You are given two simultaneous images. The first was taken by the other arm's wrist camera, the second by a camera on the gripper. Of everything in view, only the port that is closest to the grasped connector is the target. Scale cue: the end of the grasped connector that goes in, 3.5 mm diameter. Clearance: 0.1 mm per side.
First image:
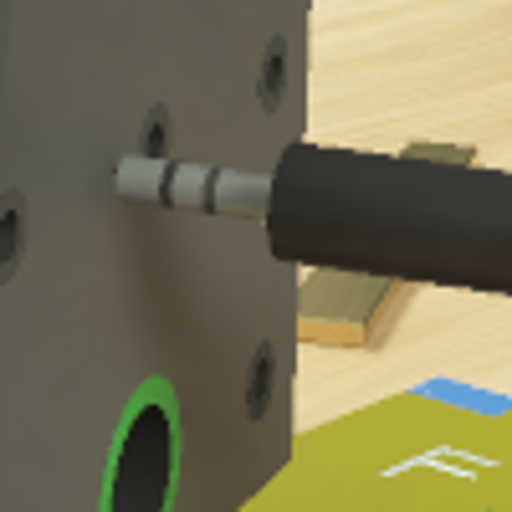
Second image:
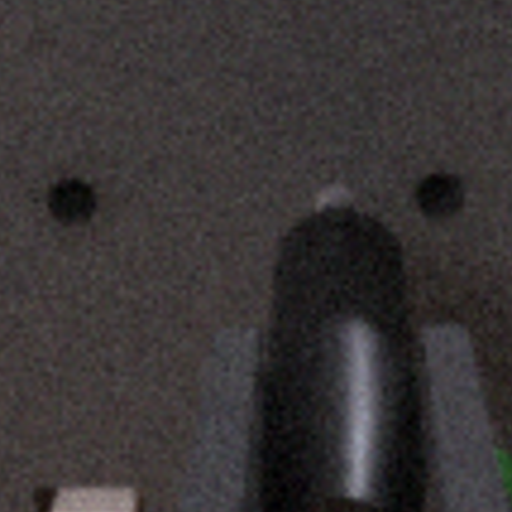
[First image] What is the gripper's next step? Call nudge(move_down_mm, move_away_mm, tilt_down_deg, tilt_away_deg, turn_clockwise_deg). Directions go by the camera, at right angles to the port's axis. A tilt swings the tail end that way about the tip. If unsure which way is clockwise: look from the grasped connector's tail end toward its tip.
nudge(-2.6, 7.1, 0, 0, 0)
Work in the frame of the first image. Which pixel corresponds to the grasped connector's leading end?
x=118, y=176
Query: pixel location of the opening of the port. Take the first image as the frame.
x=154, y=147
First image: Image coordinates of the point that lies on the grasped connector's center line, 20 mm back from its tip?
x=362, y=212
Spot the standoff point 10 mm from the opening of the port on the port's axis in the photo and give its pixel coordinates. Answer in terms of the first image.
x=271, y=163
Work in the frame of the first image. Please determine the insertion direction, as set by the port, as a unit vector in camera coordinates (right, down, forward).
[-0.94, -0.06, 0.34]
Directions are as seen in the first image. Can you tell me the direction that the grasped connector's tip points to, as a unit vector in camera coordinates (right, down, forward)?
[-0.94, -0.06, 0.34]
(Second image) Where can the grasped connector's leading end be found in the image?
x=338, y=205
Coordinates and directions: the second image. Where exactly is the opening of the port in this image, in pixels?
x=439, y=196
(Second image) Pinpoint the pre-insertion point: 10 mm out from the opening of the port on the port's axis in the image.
x=447, y=241
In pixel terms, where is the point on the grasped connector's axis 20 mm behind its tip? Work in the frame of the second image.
x=339, y=303
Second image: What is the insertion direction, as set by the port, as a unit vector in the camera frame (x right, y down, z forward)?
[0.05, -0.29, 0.95]
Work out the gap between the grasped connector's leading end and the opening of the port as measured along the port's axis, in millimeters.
0
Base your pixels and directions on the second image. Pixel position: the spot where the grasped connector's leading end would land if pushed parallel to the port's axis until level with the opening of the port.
x=338, y=204
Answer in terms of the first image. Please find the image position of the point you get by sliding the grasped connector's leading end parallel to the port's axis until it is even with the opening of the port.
x=116, y=176
